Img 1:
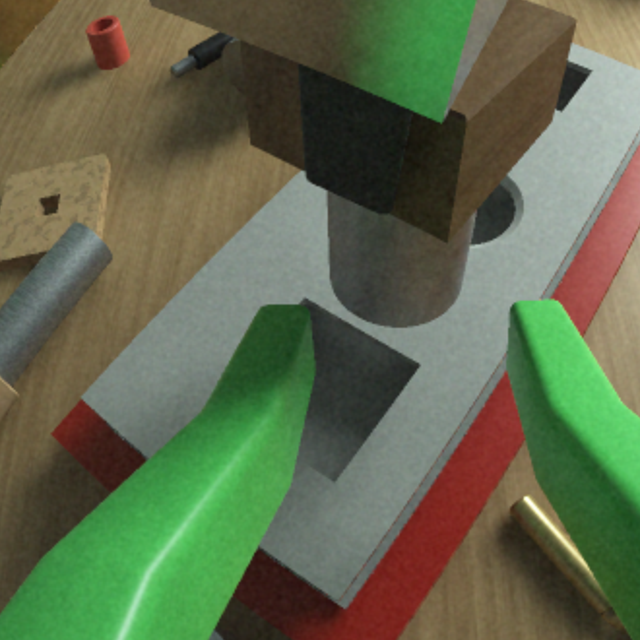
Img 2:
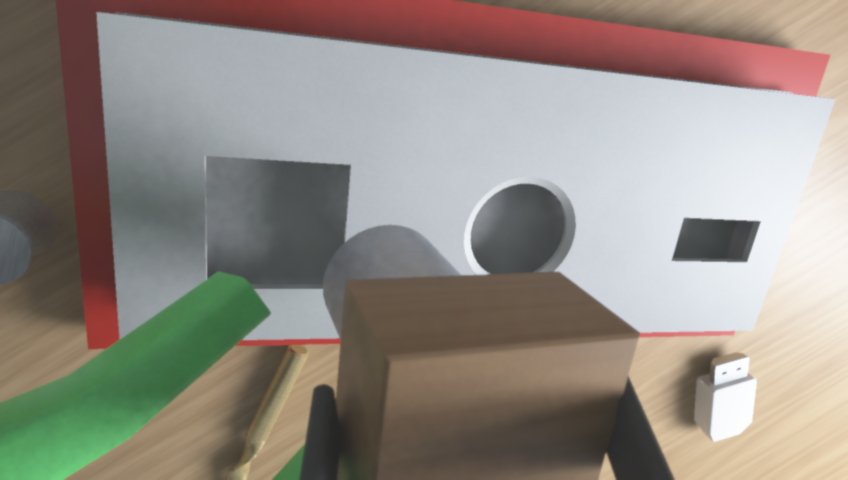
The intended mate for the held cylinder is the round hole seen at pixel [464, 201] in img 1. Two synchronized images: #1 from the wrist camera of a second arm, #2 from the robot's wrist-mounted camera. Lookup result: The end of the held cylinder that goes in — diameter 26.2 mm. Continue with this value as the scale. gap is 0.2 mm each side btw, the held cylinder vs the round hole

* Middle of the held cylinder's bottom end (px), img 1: [396, 273]
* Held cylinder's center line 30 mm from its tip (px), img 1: [406, 154]
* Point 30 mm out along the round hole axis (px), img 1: [473, 109]
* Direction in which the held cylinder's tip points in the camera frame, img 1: [-0.09, 0.68, 0.73]
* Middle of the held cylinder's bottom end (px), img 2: [383, 282]
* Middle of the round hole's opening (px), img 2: [521, 234]
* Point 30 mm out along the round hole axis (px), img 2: [577, 285]
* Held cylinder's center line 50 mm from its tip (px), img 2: [485, 437]
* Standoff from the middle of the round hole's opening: 18 mm
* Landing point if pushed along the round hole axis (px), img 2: [370, 251]
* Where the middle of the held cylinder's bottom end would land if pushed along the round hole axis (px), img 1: [397, 320]
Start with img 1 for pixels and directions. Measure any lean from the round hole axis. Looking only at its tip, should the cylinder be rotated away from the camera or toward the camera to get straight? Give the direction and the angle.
Away from the camera, 5°
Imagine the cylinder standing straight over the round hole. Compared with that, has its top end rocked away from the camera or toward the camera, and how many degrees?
Away from the camera, 5 degrees.
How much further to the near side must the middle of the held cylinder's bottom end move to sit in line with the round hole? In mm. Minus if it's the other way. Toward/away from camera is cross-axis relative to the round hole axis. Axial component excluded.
-36
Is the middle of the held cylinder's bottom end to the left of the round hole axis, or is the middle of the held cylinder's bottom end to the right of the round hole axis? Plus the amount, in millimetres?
Left, 14 mm
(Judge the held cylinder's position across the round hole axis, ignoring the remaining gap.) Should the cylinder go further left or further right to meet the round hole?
right
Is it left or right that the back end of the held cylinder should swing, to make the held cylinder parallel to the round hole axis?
Left
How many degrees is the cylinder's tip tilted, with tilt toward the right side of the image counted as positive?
-3°
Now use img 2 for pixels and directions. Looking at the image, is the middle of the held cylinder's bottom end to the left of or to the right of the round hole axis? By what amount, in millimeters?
Left, 39 mm
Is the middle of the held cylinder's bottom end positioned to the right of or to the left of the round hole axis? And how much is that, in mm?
Left, 39 mm
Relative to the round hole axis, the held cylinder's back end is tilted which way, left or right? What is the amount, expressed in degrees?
Right, 6°
